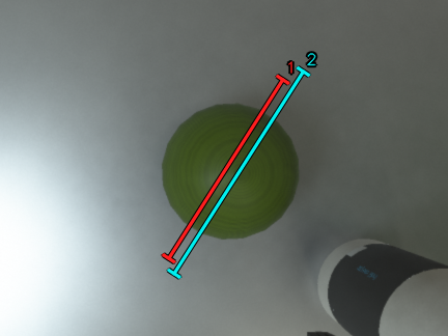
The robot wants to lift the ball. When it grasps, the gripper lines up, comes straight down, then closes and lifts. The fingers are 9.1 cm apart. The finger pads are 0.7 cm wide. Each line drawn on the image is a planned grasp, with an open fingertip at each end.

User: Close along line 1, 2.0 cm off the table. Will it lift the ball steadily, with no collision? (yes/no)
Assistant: yes
